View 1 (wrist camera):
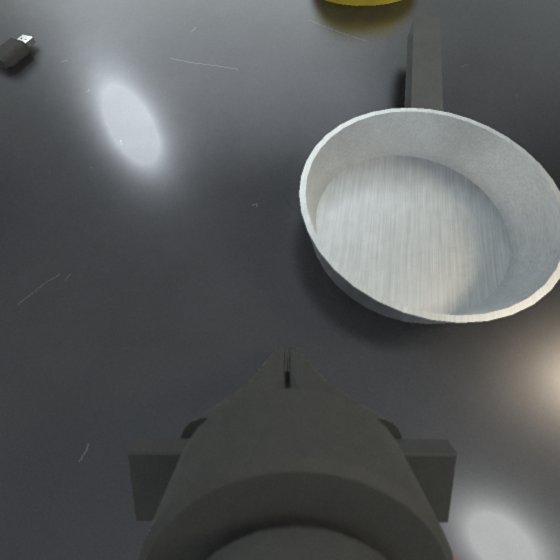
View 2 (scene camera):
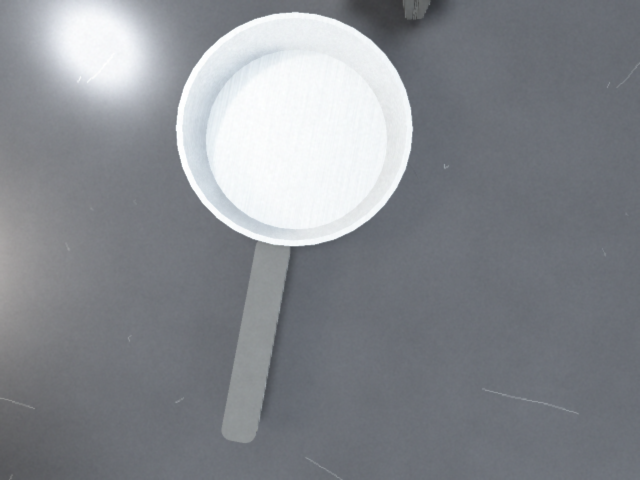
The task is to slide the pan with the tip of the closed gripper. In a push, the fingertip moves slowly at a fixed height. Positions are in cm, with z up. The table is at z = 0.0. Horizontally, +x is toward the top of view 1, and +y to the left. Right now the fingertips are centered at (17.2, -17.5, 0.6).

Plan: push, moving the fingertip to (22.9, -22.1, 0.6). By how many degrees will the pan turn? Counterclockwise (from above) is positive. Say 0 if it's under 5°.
0
